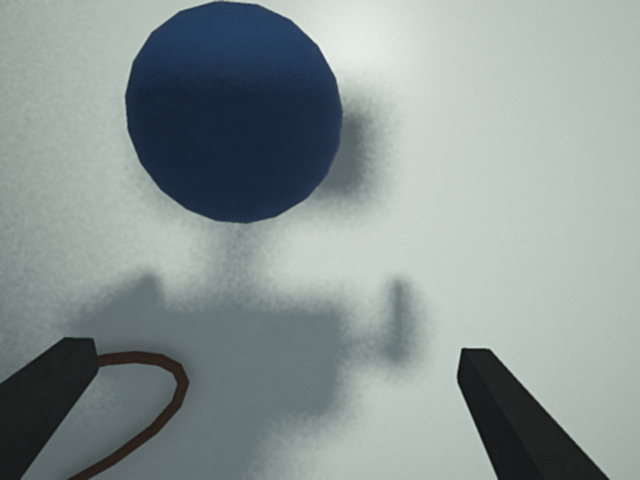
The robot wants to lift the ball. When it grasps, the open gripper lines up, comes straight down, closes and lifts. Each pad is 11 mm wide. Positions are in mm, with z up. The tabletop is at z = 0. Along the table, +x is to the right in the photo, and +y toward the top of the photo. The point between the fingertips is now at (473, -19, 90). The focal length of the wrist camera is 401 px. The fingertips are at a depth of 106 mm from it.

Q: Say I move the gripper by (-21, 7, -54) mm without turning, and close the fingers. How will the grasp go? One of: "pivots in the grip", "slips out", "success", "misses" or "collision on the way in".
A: misses
